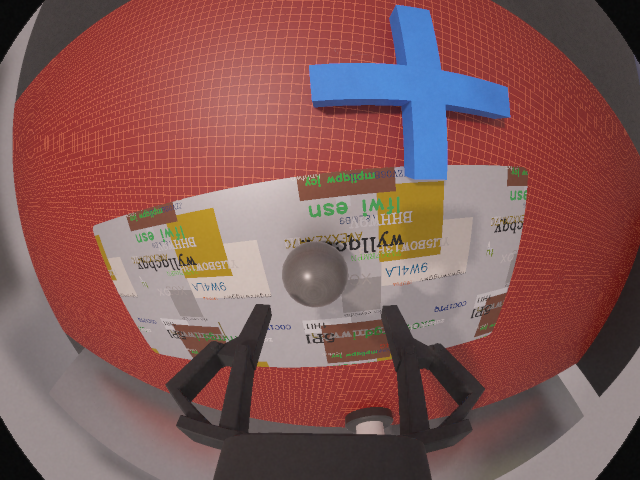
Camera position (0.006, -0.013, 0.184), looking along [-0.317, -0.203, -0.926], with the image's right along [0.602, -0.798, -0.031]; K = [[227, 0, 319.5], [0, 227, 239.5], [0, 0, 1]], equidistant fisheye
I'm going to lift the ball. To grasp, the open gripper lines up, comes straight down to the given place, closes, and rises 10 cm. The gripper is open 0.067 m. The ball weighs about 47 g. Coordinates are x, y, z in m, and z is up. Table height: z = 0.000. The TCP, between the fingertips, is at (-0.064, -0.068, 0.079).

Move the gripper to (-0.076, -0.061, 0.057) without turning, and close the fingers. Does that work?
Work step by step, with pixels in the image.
Open fingertips: (261, 295) and (356, 297)
Their height above the table: 0.057 m
Way in: clear.
Between the pads: nothing. They close 0.004 m short of it.
Answer: No

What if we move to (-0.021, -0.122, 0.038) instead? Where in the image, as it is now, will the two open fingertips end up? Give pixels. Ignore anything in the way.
(375, 275) and (451, 273)

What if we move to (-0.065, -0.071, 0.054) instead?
(282, 292) and (377, 292)

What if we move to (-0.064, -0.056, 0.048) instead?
(266, 274) and (361, 275)

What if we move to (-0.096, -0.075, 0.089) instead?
(254, 352) and (356, 356)

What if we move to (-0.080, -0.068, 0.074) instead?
(260, 320) and (362, 322)

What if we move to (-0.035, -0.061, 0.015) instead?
(300, 232) and (383, 233)

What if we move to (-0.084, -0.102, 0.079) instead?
(299, 351) and (394, 349)

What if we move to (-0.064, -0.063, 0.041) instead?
(276, 275) and (367, 275)
